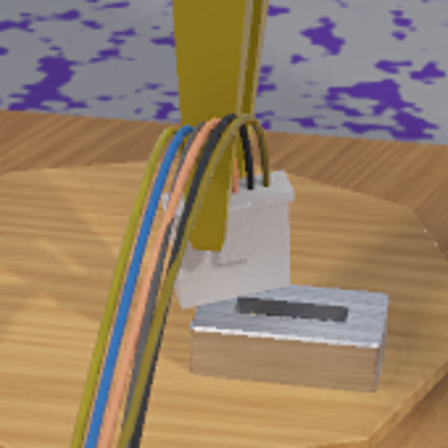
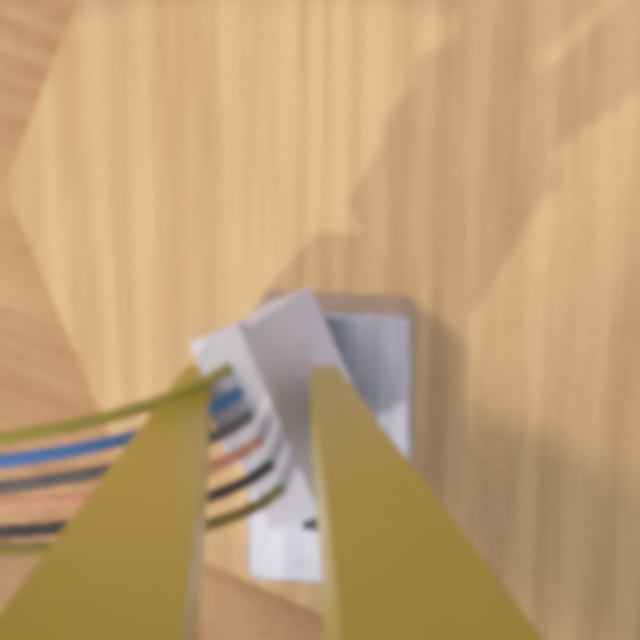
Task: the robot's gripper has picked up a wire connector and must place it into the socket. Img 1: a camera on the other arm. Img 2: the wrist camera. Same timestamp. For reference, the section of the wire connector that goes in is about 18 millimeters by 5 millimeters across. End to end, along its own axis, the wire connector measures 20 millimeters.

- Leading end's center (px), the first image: (232, 288)
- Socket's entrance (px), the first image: (291, 309)
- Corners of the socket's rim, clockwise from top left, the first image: (238, 296), (349, 306), (345, 323), (232, 312)
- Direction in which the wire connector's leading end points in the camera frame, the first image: [0.03, 0.74, 0.68]
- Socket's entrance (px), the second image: (327, 451)
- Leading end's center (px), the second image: (324, 372)
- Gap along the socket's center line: 2.8 mm
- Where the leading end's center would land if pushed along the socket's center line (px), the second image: (327, 364)
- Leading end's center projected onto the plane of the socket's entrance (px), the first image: (232, 304)
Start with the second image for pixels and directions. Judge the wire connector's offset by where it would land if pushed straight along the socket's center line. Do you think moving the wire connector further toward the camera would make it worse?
Yes
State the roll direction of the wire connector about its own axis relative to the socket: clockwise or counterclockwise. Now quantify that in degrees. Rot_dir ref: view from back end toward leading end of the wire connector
26 degrees counterclockwise
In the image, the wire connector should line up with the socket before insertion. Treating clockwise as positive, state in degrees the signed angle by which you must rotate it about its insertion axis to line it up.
+26°
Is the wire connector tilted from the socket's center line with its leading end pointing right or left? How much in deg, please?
12 degrees right
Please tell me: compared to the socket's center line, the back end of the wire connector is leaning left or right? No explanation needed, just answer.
Left
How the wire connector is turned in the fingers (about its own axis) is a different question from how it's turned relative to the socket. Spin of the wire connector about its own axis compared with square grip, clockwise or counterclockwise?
Counterclockwise
